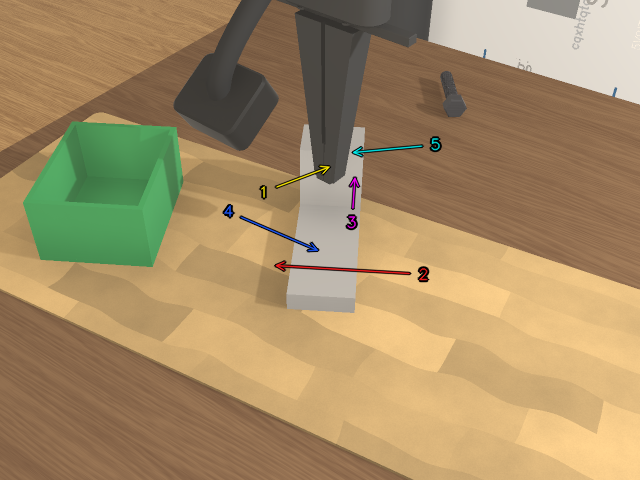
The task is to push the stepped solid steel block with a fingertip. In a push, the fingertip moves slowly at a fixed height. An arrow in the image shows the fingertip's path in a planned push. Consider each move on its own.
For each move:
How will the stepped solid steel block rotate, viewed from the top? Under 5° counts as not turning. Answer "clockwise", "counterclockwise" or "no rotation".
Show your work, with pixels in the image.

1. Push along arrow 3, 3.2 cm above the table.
Center of mass: (329, 204)
Path: (352, 208) to (354, 178)
Looking along the push, its line passes 1.8 cm right of the center of mass.
Pushing on the right turns it counterclockwise.
Answer: counterclockwise

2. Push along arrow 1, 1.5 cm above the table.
Center of mass: (329, 204)
Path: (276, 187) to (328, 167)
Looking along the push, its line passes 4.8 cm left of the center of mass.
Pushing on the left turns it clockwise.
Answer: clockwise

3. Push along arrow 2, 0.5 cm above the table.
Center of mass: (329, 204)
Path: (409, 273) to (276, 265)
Looking along the push, its line passes 5.3 cm left of the center of mass.
Pushing on the left turns it clockwise.
Answer: clockwise
